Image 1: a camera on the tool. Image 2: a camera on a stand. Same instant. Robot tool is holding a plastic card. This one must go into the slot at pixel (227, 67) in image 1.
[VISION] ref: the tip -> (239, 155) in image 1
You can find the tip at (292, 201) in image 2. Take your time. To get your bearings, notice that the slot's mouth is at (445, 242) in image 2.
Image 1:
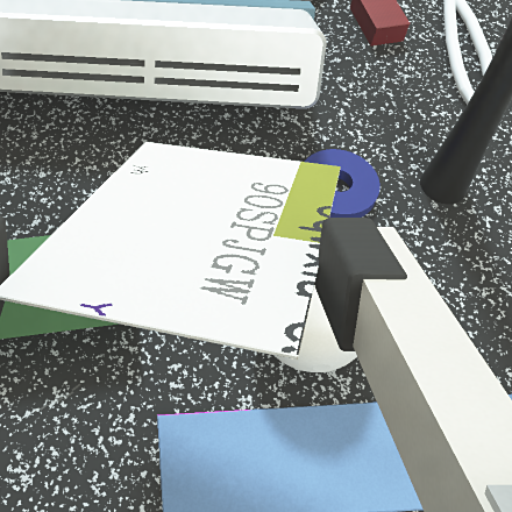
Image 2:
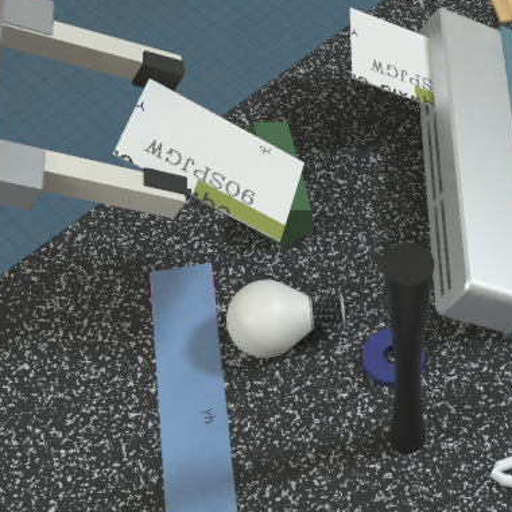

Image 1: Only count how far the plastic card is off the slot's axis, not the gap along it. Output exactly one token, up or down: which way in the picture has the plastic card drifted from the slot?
down
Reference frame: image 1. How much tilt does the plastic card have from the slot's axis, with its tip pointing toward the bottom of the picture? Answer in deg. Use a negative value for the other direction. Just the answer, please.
1
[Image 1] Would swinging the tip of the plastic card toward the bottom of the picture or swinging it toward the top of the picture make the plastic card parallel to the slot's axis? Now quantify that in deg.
up, 1°
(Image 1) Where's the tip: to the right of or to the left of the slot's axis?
right
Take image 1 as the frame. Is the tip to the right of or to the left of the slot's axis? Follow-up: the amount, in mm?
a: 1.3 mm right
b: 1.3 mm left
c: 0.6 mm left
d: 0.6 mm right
a
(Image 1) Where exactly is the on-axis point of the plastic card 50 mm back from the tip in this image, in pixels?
(191, 233)
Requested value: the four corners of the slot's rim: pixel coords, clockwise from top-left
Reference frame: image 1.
(154, 60), (301, 68), (300, 75), (154, 67)
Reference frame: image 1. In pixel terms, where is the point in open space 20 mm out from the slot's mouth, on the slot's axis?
(228, 82)
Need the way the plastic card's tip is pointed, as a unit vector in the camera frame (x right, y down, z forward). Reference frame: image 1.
[0.30, -0.36, 0.88]
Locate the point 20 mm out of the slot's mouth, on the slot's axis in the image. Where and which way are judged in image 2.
(411, 232)
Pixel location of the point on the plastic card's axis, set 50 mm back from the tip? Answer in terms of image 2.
(200, 151)
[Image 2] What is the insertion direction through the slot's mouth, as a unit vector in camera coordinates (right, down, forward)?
[0.86, 0.30, 0.42]
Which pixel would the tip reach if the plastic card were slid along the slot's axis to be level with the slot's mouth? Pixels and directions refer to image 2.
(443, 247)
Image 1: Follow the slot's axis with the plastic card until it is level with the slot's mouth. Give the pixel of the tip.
(230, 73)
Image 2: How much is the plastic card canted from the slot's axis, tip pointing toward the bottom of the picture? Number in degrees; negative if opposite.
11
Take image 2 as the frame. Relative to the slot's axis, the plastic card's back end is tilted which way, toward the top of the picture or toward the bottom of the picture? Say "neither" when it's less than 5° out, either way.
up
